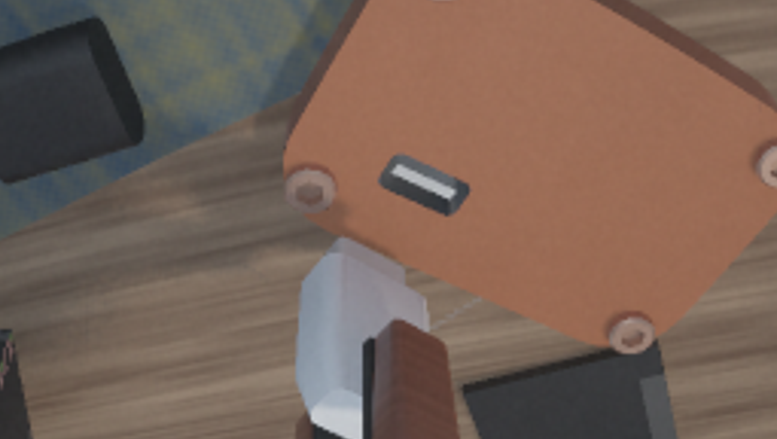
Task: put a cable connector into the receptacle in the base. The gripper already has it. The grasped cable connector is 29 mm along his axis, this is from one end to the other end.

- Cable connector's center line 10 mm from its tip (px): (364, 313)
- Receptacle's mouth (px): (424, 185)
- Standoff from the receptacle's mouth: 1.5 mm
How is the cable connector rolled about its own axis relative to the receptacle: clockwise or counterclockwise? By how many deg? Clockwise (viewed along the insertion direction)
Clockwise, 6.4°
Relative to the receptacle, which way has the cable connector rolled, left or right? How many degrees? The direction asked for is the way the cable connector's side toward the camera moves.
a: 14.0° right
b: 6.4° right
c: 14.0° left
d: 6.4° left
b
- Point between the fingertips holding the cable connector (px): (368, 378)
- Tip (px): (364, 263)
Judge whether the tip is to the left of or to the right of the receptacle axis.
Left
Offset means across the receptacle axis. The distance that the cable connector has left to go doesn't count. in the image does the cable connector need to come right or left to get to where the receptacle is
right
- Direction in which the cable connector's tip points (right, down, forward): [0.00, -0.73, 0.68]
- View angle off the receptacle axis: 33.1°
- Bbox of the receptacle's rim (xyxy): [374, 150, 474, 219]
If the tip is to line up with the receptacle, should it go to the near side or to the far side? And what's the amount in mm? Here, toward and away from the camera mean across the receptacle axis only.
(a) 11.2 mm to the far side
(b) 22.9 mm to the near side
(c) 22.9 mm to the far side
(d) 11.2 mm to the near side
d
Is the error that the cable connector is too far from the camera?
Yes
